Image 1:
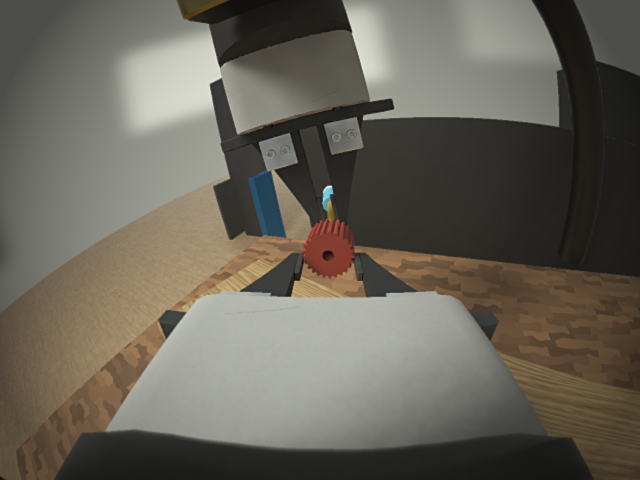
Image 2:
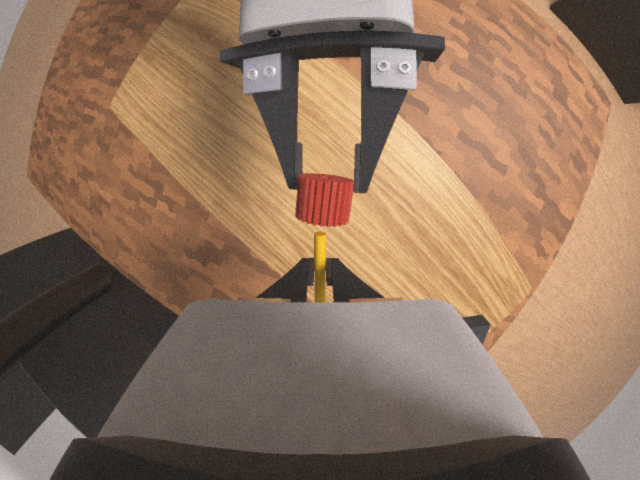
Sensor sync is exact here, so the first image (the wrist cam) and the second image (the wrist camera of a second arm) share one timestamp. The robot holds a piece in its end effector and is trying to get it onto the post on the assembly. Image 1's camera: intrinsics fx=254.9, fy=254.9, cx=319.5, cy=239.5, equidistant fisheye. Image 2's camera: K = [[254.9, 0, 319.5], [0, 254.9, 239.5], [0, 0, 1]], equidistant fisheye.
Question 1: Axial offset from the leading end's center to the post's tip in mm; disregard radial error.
6.3 mm

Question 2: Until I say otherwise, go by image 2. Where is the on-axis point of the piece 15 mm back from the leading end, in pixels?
(325, 183)

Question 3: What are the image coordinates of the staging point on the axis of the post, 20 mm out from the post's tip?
(319, 188)

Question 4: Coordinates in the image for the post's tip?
(319, 233)

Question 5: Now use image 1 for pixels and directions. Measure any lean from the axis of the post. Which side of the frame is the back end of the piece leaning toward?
Left

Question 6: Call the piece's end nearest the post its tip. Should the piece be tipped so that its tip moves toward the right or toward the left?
Its tip should move toward the left.

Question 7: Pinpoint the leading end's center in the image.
(331, 240)

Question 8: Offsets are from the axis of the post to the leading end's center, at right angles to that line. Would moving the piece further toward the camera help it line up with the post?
Yes

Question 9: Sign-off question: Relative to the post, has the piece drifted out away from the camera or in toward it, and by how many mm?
Out away from the camera, 2.7 mm

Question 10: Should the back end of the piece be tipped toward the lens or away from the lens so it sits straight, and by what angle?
Toward the lens, 2.4°

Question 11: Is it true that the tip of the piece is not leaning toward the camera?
No

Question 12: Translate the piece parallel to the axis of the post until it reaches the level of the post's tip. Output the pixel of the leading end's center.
(331, 236)

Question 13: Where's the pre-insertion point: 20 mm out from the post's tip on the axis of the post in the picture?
(332, 245)

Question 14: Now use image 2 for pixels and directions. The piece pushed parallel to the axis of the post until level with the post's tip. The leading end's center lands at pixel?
(322, 231)

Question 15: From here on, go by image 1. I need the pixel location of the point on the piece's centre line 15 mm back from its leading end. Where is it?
(328, 253)

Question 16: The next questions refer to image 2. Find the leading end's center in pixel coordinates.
(322, 217)

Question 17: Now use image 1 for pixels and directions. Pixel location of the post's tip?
(332, 231)

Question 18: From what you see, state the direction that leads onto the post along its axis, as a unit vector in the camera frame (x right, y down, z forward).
[0.03, -0.35, 0.94]

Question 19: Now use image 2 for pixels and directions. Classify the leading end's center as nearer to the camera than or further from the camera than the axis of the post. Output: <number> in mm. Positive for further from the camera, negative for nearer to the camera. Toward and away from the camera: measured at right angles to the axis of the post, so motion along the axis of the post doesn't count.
2.6
